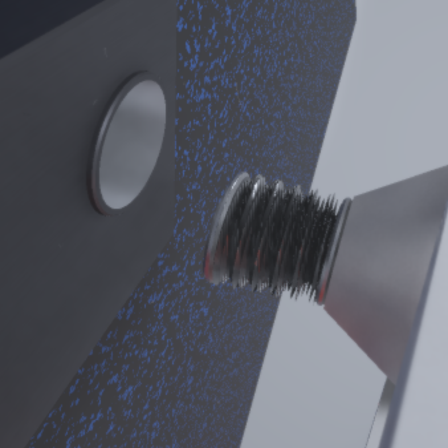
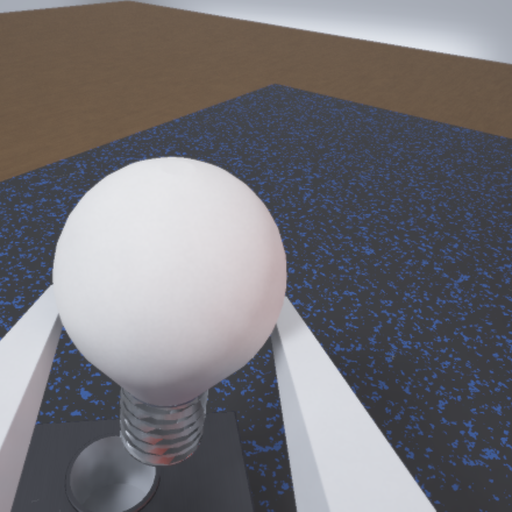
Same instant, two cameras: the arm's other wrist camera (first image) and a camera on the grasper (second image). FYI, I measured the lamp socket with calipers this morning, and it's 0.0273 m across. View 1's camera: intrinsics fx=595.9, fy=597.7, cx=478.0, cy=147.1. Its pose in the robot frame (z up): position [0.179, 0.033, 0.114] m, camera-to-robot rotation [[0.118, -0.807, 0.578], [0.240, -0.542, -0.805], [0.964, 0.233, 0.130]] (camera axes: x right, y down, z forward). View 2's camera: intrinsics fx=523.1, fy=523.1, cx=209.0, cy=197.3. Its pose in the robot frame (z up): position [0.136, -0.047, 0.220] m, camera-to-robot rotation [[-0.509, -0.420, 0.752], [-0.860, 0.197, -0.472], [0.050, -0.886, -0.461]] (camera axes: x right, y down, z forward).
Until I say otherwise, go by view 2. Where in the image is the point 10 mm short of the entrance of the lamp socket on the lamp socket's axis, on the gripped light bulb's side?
(112, 451)
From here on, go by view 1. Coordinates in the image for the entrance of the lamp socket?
(135, 144)
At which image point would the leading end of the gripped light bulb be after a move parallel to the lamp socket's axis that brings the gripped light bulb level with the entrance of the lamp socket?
(134, 206)
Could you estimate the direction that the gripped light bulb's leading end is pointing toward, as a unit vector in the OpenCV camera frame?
[-0.95, -0.25, -0.16]
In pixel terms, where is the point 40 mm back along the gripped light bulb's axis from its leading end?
(398, 265)
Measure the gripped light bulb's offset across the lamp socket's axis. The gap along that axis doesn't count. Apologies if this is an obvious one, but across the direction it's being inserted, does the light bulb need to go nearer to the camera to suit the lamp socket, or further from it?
nearer
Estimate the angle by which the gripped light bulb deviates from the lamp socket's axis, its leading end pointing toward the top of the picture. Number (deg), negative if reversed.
1
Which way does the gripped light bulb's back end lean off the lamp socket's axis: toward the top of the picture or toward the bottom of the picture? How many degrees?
down, 1 deg
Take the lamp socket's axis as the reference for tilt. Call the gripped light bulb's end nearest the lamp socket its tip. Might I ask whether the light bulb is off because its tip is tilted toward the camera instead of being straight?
Yes
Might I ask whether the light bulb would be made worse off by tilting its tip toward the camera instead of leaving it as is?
Yes
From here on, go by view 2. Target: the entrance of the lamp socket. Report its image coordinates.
(113, 472)
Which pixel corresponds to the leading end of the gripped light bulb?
(161, 432)
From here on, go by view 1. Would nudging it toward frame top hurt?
No
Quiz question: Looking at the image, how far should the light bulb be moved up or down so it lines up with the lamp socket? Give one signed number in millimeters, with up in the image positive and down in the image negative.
+13 mm
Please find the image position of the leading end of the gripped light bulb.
(223, 225)
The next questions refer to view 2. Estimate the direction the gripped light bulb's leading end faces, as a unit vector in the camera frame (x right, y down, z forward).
[-0.08, 0.89, 0.44]
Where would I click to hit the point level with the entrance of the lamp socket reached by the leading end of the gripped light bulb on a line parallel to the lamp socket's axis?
(161, 472)
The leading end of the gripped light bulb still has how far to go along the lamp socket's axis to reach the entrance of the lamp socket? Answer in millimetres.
19 mm
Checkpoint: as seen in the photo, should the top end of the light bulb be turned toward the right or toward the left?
left
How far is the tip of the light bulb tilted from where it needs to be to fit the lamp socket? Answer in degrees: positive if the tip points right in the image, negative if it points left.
-2°
